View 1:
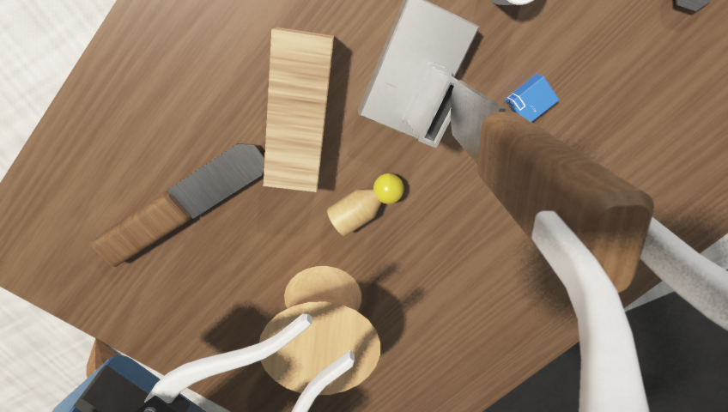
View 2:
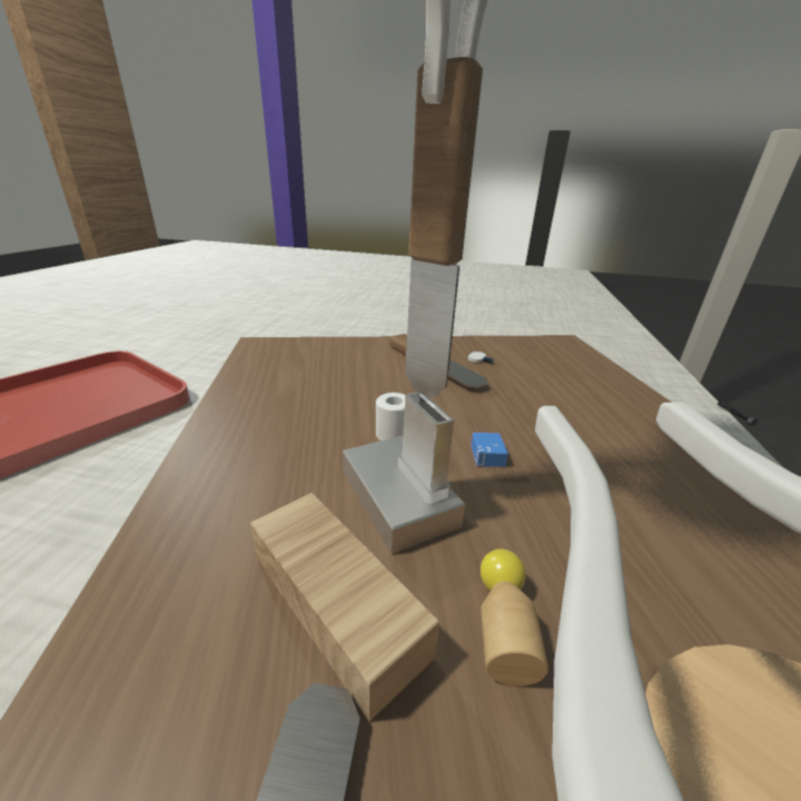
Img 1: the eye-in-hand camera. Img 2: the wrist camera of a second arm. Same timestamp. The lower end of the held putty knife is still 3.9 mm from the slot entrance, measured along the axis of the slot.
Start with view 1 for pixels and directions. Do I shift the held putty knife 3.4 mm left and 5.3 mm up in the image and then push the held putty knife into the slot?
No. That move goes the wrong way. Turn the held putty knife 24 deg clockwise, as seen from its back end. Move the held putty knife 3.4 mm left and 5.3 mm down in the image. Then slide it straight in.
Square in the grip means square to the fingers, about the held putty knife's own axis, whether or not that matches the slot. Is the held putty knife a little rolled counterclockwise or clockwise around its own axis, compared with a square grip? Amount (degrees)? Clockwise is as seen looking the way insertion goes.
0 deg
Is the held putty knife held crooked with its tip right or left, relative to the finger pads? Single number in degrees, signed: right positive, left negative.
-1
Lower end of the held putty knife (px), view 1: (452, 104)
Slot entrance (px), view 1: (442, 114)
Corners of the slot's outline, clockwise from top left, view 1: (451, 84), (460, 89), (434, 142), (424, 138)
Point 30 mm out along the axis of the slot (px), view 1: (457, 130)
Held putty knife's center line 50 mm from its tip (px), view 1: (485, 134)
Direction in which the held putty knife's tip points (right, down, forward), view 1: [-0.05, -0.42, 0.91]
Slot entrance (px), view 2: (428, 406)
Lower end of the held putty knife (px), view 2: (424, 394)
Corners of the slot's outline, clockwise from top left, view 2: (410, 395), (419, 393), (447, 418), (438, 421)
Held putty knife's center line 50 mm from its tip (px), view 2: (432, 294)
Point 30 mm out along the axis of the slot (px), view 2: (433, 349)
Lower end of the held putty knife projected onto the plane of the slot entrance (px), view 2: (424, 400)
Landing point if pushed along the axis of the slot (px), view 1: (450, 102)
